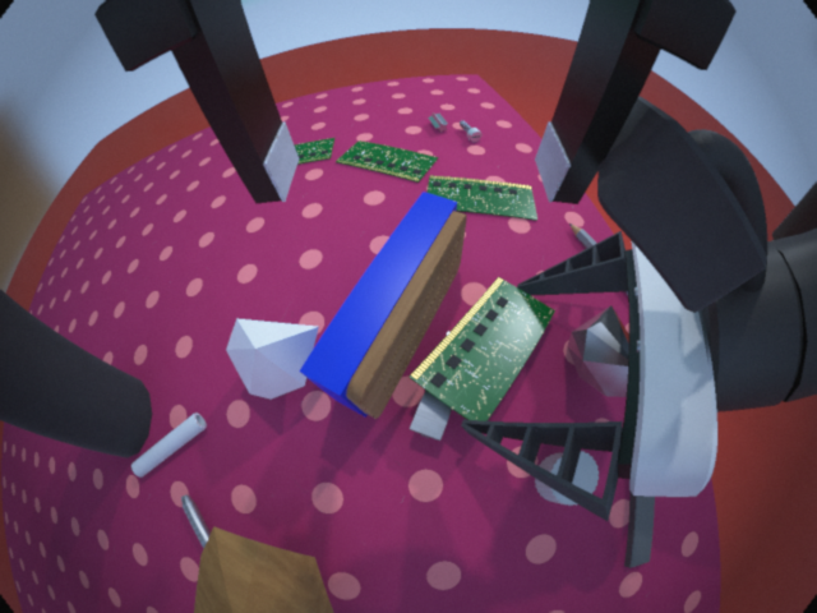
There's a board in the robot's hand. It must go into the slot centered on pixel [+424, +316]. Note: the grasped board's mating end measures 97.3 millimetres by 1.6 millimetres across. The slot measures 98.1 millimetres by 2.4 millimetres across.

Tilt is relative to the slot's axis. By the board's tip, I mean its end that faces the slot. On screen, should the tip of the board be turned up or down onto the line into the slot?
down
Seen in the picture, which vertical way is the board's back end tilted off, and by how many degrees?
Down, 9°
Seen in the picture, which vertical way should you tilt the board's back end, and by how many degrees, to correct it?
Up, 9°
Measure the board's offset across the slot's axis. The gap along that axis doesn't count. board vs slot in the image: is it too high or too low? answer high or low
high
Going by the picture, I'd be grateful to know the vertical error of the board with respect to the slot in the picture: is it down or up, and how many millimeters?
Up, 6.1 mm
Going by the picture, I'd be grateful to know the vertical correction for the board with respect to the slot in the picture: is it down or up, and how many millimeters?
Down, 6.1 mm
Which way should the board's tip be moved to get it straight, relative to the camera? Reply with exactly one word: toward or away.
toward
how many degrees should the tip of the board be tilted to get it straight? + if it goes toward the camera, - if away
+8°
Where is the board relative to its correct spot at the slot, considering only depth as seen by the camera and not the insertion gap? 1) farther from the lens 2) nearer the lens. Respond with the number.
1
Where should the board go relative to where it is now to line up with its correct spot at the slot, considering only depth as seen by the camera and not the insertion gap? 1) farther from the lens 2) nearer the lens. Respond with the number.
2
